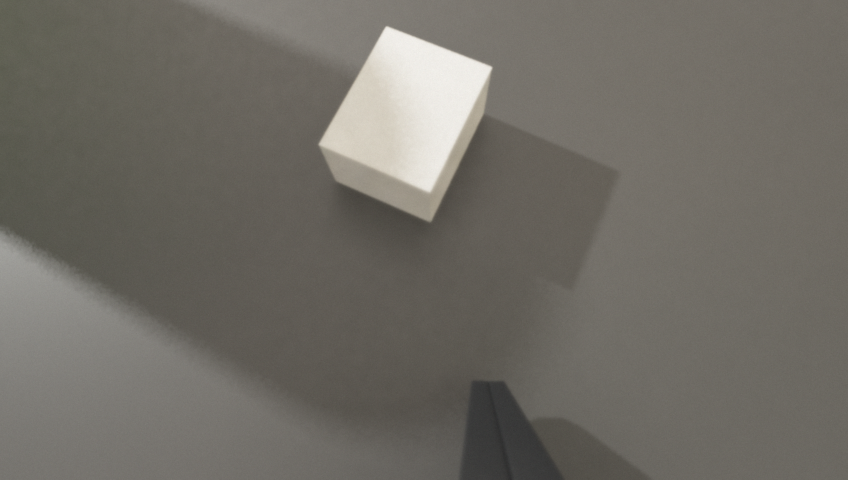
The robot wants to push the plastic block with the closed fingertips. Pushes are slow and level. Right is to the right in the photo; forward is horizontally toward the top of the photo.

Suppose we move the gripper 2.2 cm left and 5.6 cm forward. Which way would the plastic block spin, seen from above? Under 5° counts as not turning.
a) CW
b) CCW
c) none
a
